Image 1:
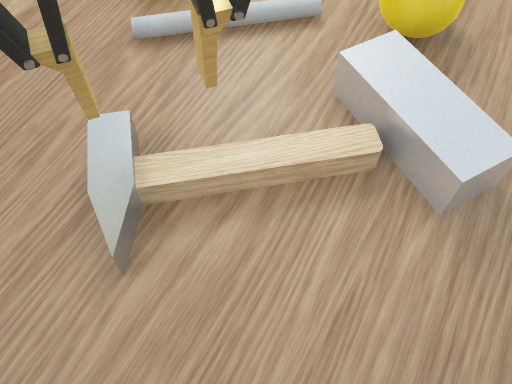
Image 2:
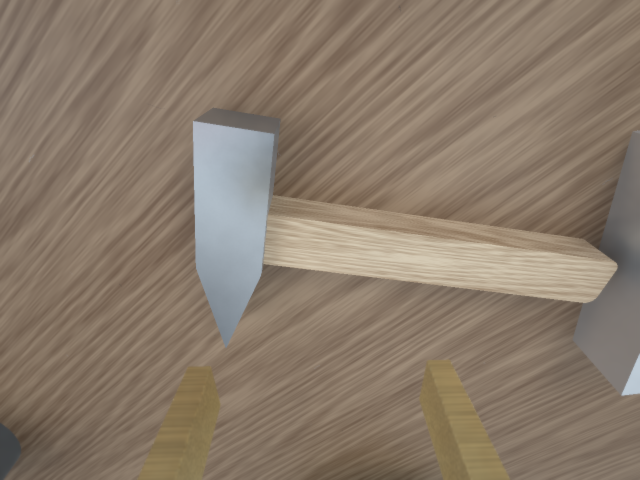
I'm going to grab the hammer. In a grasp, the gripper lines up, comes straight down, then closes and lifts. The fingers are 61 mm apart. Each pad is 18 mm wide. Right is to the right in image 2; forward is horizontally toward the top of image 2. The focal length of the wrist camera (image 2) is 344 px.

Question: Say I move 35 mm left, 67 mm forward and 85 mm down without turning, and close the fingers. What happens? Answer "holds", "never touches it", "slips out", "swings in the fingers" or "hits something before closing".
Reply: slips out

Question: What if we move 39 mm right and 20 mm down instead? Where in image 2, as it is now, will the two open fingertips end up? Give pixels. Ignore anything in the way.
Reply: (344, 334) and (519, 330)

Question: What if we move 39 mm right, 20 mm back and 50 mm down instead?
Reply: (337, 317) and (471, 313)

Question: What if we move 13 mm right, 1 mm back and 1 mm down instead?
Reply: (262, 386) and (466, 381)

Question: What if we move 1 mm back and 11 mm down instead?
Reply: (224, 358) and (413, 353)
